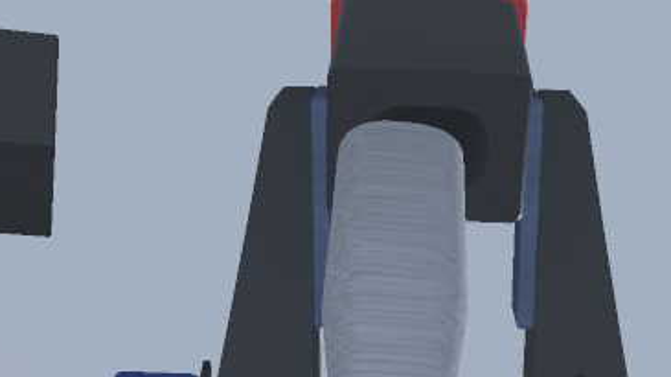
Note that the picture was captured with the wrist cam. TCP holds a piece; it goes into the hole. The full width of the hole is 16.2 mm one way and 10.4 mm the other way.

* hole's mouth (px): (427, 148)
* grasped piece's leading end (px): (401, 142)
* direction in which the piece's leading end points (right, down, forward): [0.01, -0.64, 0.77]

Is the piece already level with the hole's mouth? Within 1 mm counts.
no
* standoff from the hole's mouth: 1.1 cm
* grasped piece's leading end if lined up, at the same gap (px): (427, 180)
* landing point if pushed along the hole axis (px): (402, 111)
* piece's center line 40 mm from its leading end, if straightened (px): (395, 287)

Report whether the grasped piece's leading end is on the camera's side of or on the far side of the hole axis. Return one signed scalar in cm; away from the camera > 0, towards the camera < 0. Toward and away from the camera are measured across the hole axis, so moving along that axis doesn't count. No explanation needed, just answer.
-0.5

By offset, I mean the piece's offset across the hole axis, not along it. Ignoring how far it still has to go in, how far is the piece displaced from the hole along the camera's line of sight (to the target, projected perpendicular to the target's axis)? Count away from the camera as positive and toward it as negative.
-5 mm

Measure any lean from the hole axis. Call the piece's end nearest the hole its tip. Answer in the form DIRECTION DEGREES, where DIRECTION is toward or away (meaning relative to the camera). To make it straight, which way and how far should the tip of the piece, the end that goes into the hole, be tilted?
away 8.7

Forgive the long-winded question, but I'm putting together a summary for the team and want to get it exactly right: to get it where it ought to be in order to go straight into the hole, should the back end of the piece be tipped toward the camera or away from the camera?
Toward

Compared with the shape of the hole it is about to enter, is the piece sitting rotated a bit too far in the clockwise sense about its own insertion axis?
Yes
